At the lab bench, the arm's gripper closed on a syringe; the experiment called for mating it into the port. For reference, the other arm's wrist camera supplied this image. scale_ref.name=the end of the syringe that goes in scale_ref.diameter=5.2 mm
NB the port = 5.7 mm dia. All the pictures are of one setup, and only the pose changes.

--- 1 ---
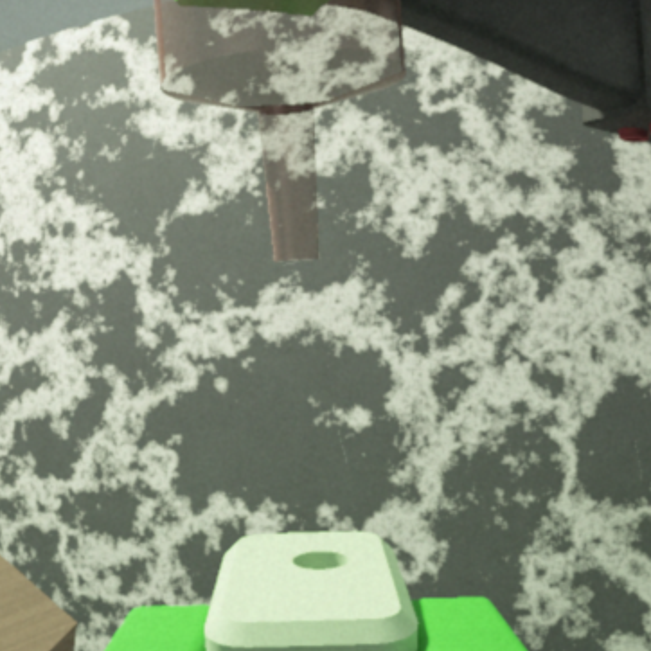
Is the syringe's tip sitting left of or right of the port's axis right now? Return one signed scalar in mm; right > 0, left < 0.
-1.3
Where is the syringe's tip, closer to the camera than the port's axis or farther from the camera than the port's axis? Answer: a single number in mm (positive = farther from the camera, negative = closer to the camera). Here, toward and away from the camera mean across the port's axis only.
2.5
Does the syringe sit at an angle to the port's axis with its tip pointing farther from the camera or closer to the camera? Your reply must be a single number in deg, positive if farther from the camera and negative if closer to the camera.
2
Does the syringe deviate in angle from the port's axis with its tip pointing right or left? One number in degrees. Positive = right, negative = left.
2

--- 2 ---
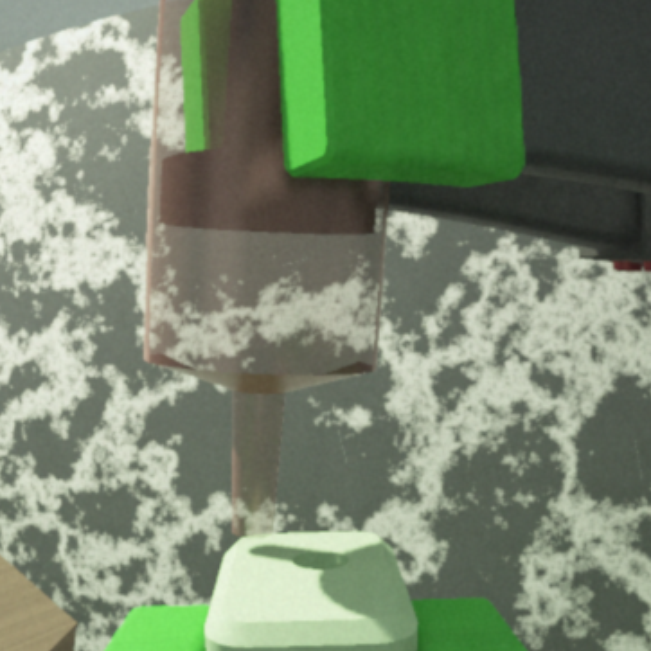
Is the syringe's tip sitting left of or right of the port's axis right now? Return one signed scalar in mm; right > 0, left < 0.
-6.7
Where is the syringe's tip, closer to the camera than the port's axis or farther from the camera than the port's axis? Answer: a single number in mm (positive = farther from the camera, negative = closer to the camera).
4.6
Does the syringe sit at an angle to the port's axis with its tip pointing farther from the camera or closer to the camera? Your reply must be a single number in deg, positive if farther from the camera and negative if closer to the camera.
1
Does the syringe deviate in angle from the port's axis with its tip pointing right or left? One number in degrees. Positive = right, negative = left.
-5

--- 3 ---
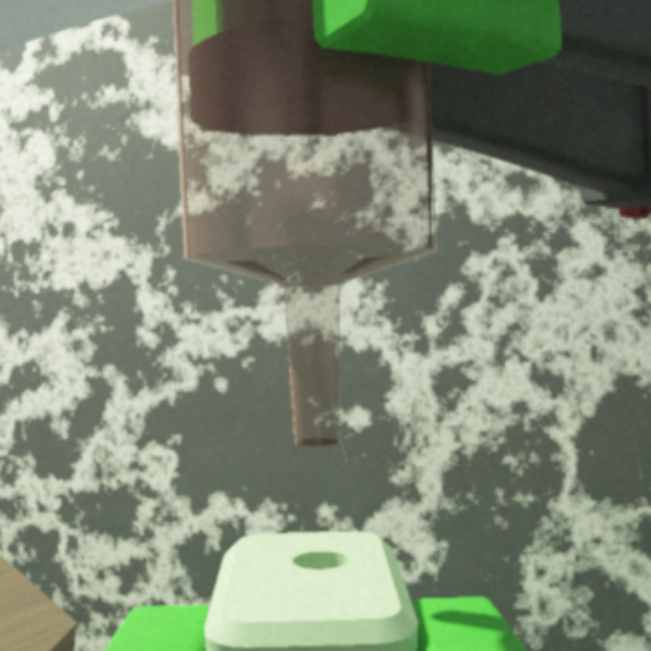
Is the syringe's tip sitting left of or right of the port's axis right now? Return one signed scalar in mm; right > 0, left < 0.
0.0
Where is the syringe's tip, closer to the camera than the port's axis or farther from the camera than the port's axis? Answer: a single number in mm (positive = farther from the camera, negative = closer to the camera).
0.0
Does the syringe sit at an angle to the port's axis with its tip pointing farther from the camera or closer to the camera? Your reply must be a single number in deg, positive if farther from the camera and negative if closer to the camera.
0
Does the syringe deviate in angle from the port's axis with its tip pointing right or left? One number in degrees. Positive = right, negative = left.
0

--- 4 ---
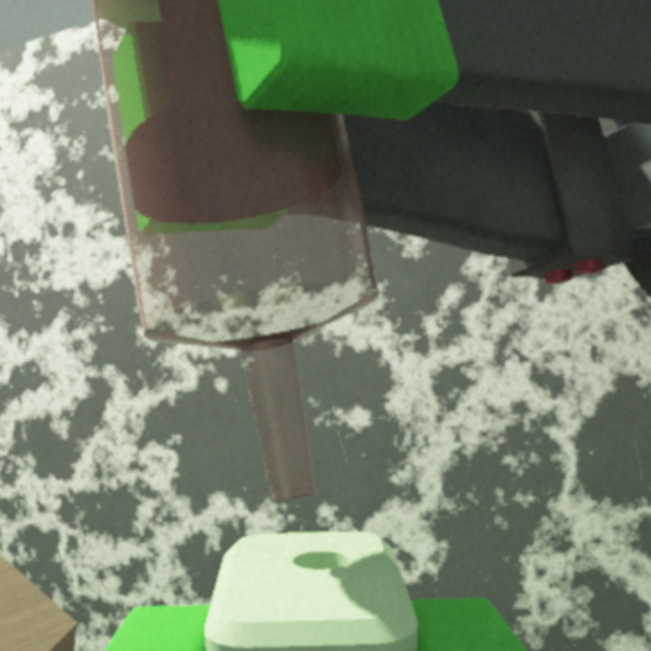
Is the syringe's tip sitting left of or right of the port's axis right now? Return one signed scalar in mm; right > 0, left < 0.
-2.3
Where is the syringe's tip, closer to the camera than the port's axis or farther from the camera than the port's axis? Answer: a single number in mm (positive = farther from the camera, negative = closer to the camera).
-1.0
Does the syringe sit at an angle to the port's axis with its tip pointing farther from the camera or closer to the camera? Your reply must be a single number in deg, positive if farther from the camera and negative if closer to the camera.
-12
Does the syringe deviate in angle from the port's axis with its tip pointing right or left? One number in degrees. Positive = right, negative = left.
8

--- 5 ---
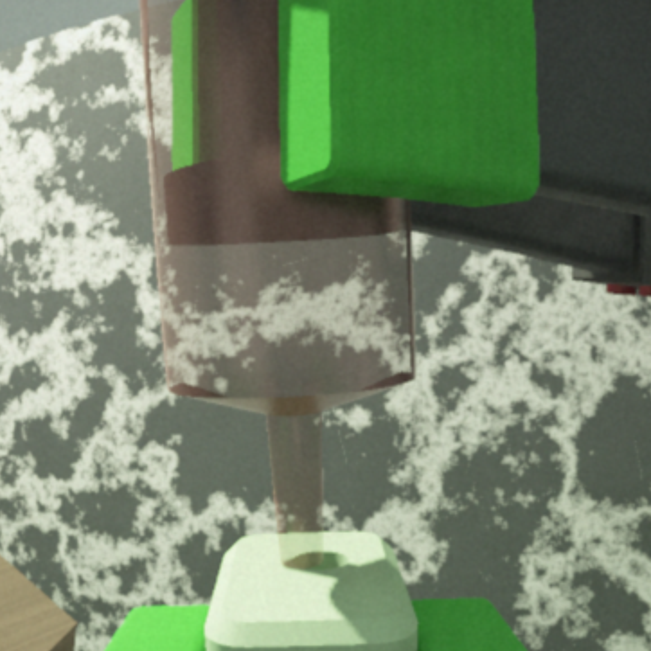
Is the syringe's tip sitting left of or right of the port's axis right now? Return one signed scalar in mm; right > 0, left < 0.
-1.8
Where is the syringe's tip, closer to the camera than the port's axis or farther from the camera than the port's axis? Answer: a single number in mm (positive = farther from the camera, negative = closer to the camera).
-0.8
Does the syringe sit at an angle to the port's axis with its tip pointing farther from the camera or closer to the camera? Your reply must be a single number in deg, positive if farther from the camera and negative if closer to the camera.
1
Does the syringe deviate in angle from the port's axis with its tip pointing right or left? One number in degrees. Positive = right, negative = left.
1

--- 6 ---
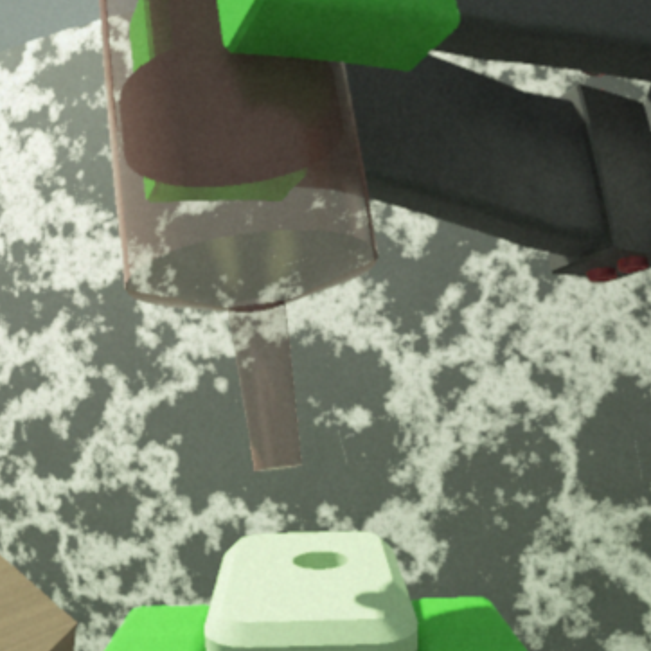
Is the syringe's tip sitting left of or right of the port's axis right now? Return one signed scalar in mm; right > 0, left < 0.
-3.6
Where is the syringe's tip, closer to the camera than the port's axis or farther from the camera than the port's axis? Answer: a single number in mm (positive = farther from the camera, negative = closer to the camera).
-5.7
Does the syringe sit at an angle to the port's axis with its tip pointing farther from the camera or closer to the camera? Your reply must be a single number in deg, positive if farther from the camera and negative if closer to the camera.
-14
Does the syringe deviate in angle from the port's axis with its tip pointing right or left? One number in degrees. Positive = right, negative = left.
5

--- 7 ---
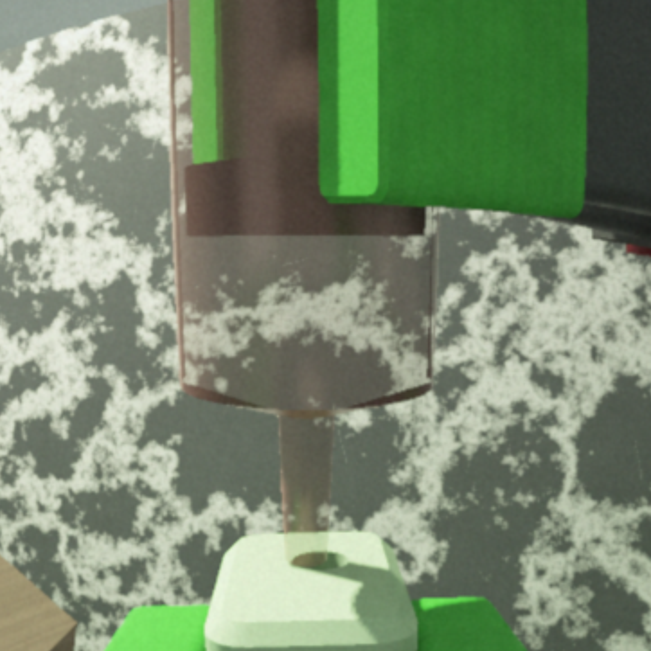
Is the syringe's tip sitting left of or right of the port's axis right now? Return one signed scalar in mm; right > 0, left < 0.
-1.4
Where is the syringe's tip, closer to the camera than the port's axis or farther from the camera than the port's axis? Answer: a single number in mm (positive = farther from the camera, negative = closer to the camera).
-0.4
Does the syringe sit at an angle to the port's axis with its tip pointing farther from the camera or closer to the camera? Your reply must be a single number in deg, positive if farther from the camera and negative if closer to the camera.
6
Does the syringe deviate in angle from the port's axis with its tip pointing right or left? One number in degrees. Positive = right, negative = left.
-2

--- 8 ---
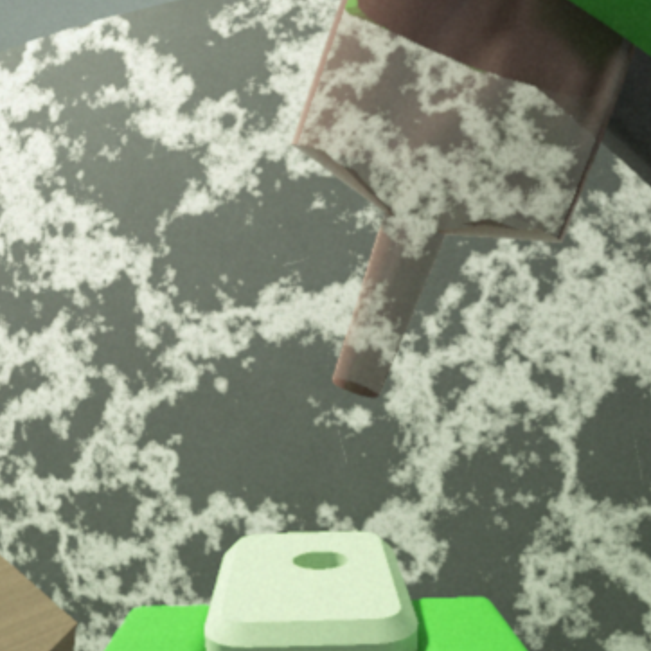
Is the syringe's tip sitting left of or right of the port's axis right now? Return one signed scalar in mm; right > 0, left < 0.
3.5
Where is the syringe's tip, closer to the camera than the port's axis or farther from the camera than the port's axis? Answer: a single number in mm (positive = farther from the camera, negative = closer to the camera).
-6.7
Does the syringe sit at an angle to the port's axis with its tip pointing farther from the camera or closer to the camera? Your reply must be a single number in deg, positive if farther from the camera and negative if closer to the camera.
8
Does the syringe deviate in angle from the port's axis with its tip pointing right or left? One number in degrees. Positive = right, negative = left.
-20
